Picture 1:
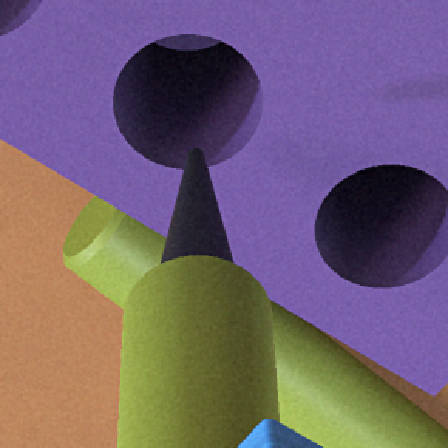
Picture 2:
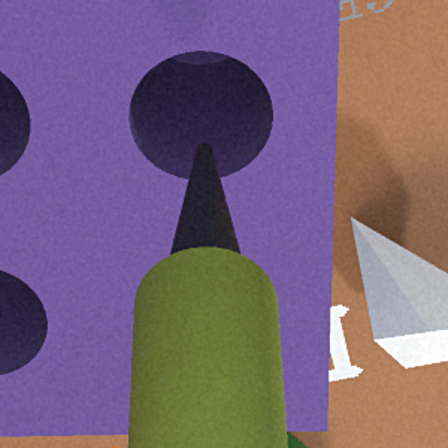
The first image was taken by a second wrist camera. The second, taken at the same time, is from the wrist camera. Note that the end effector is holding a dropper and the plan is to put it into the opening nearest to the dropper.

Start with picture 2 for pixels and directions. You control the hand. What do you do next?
It's lined up and straight, so push it straight in.
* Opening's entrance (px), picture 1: [188, 103]
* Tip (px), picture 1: [195, 155]
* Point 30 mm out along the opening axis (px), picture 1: [188, 253]
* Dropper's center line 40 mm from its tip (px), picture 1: [198, 384]
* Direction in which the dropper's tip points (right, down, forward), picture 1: [0.00, -0.61, 0.79]
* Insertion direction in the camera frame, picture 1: [0.00, -0.61, 0.79]
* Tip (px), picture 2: [204, 150]
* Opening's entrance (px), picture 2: [201, 117]
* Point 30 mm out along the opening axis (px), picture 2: [202, 263]
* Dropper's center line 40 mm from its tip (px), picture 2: [206, 371]
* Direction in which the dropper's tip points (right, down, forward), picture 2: [0.00, -0.61, 0.79]
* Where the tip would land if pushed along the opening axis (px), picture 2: [203, 107]
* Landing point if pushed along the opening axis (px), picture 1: [195, 111]
